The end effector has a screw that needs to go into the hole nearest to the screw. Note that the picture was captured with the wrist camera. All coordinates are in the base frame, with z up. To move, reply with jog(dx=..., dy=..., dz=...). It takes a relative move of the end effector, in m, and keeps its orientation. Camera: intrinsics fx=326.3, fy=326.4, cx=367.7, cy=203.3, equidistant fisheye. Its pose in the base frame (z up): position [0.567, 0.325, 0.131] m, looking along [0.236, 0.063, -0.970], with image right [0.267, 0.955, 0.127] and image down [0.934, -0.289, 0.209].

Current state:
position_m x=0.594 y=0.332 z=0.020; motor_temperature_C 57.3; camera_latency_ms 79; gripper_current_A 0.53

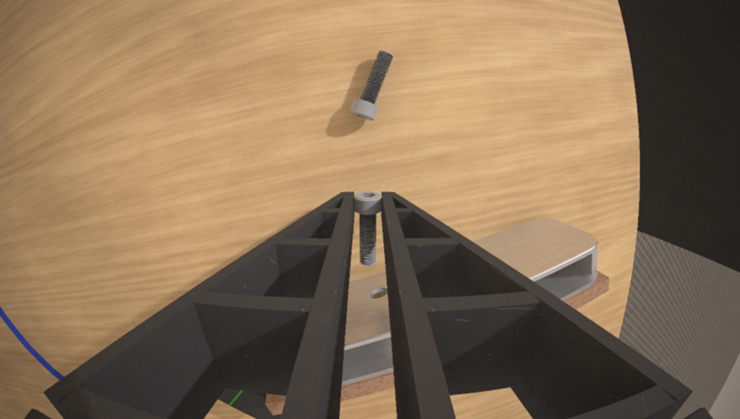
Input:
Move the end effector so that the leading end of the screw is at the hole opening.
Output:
jog(dx=0.011, dy=0.000, dz=0.003)
